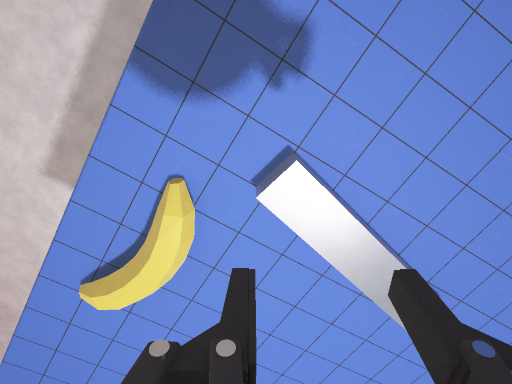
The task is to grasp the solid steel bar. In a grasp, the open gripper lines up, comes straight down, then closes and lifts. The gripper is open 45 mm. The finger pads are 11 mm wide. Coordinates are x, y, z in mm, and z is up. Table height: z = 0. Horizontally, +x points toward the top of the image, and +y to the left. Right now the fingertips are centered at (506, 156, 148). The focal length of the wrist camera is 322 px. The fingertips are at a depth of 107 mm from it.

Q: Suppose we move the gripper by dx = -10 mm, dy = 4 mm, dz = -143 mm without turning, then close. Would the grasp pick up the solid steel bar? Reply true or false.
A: false

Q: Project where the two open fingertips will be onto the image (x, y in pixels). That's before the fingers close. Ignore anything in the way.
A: (247, 162) and (307, 163)

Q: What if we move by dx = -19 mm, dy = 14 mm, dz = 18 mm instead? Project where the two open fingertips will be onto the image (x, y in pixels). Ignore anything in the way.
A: (210, 371) and (357, 371)

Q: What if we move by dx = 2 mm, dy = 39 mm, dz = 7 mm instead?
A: (128, 292) and (274, 293)
